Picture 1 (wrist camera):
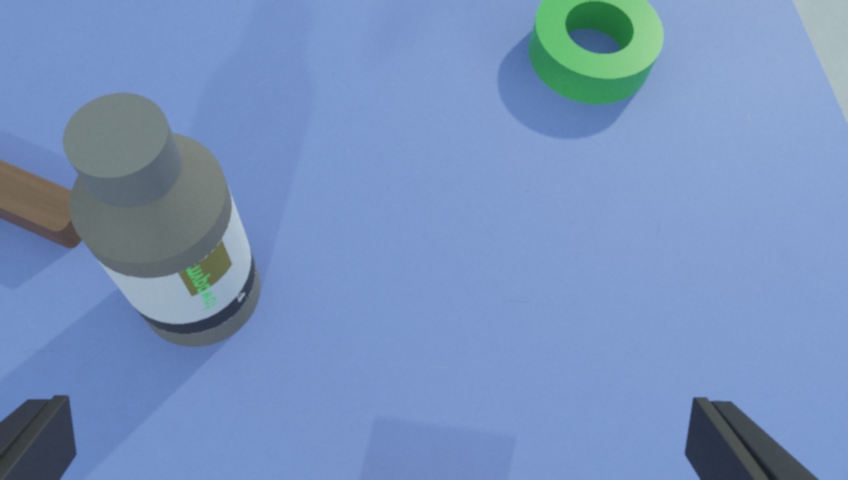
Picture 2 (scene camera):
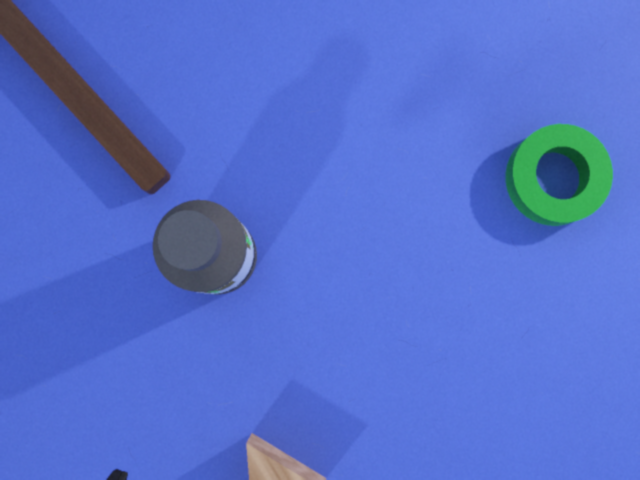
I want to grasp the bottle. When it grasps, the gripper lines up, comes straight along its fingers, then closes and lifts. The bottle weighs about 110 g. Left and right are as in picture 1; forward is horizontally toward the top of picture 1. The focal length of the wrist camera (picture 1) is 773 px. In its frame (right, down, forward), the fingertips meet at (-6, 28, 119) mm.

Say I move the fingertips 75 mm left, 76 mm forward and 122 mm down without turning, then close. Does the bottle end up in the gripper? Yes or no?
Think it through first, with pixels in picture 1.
Open fingertips: (22, 278) and (307, 281)
Their height above the table: 49 mm
Way in: clear.
The fingers overlap it by 15 mm from their tips.
They meet a corner or a slope.
That's too steep for friction to hold.
Answer: No
